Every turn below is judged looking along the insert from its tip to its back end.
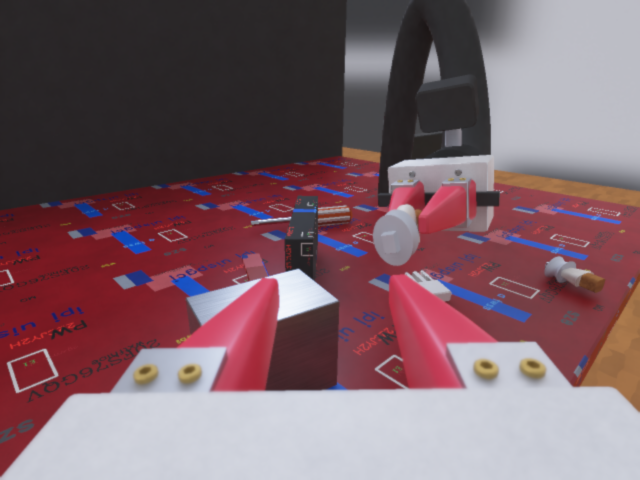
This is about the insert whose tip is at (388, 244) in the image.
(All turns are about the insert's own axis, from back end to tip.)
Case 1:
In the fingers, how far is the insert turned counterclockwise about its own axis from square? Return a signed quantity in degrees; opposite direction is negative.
8.1
